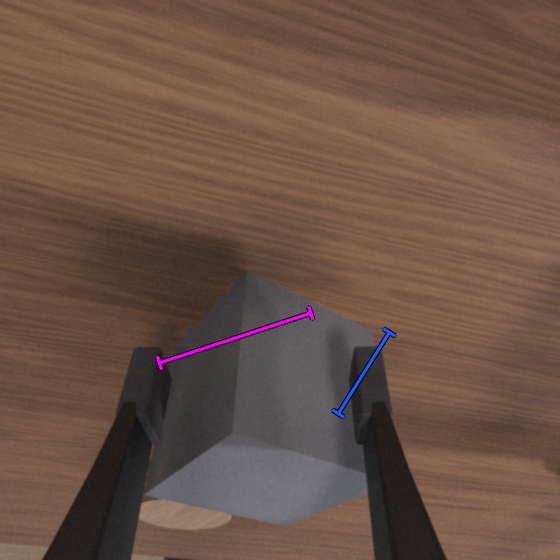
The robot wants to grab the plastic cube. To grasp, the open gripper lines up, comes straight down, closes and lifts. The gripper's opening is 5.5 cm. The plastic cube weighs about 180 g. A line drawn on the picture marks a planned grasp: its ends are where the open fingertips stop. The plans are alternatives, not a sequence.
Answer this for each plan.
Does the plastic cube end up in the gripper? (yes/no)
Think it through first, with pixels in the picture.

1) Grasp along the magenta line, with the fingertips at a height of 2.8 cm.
Open fingertips: [159, 363] and [310, 313]
Way in: clear.
The fingers overlap it by 3.0 cm from their tips.
They meet a corner or a slope.
That's too steep for friction to hold.
Answer: no

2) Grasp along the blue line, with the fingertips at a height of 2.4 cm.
Open fingertips: [338, 413] and [389, 332]
Way in: a finger hits the plastic cube at [320, 504].
Answer: no
